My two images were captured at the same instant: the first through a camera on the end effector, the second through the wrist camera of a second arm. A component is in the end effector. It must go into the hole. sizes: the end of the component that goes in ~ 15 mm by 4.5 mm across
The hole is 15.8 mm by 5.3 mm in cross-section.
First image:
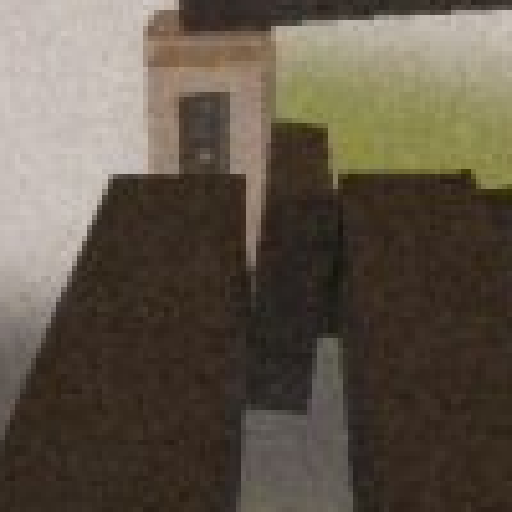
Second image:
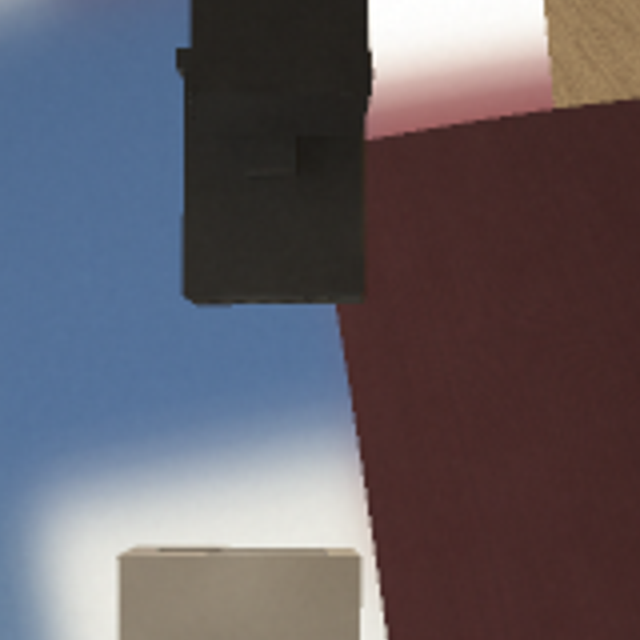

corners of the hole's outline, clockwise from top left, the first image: (177, 93), (229, 92), (233, 242), (182, 242)
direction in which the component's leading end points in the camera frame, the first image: [-0.01, -0.27, 0.96]
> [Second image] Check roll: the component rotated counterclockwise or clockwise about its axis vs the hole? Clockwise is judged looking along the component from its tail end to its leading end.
clockwise
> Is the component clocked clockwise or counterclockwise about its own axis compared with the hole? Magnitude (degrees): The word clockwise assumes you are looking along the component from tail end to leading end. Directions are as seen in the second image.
8.2 deg clockwise
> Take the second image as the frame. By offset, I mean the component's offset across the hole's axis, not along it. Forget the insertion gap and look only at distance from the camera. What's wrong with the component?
Too close to the camera.
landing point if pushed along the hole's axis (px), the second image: (274, 558)
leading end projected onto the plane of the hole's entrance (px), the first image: (287, 138)
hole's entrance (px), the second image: (241, 551)
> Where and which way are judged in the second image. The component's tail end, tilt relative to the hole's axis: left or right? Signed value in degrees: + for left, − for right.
0.0
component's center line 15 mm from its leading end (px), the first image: (288, 267)
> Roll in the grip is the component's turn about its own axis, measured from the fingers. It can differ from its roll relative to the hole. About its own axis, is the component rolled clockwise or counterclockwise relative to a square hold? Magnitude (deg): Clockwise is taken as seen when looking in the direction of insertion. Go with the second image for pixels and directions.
8.2 deg clockwise
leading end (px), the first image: (288, 206)
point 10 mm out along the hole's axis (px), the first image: (199, 199)
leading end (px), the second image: (275, 300)
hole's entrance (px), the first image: (205, 169)
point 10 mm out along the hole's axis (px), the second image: (241, 442)
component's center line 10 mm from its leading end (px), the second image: (275, 187)
